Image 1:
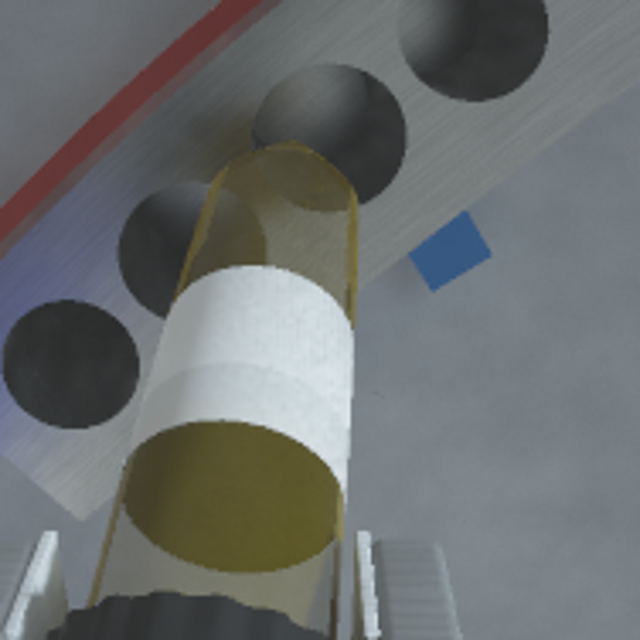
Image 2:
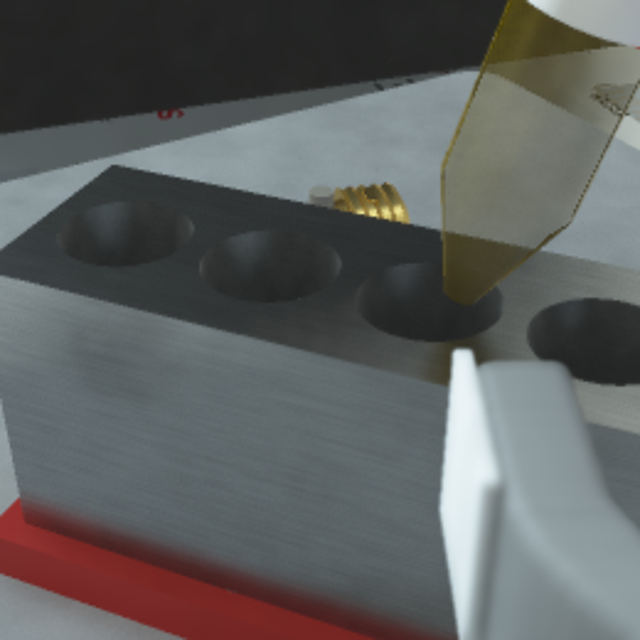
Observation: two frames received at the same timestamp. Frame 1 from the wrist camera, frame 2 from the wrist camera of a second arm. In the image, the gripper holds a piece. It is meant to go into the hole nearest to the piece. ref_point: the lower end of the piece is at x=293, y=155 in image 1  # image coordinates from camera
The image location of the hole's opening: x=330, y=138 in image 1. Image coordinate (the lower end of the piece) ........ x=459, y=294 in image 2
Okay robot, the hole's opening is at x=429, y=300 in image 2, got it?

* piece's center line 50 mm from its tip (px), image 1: x=266, y=303
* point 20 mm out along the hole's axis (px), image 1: x=341, y=157
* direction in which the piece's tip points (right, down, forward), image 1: [0.07, -0.77, 0.64]
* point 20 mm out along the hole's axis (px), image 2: x=434, y=213
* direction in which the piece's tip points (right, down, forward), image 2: [-0.29, 0.77, 0.57]
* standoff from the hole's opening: 4.8 mm
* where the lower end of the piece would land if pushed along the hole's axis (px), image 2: x=458, y=315
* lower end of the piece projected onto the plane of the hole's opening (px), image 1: x=291, y=150

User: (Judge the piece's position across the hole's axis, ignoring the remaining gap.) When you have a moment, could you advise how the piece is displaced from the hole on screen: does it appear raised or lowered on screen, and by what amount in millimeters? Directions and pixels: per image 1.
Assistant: Lowered, 2.4 mm

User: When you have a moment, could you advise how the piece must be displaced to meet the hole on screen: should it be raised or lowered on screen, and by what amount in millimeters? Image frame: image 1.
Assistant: Raised, 2.4 mm

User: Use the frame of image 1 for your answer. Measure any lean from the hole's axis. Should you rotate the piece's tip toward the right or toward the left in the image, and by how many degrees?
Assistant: Toward the left, 8°

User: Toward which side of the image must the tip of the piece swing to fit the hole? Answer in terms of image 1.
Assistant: Left

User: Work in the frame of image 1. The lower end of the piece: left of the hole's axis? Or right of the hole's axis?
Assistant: left

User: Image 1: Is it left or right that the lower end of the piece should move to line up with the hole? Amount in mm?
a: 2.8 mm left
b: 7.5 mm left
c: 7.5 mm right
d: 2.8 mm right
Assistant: c

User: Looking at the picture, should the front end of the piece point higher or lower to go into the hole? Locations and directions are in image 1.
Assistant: lower

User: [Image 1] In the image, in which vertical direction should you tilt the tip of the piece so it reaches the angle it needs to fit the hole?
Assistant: Down
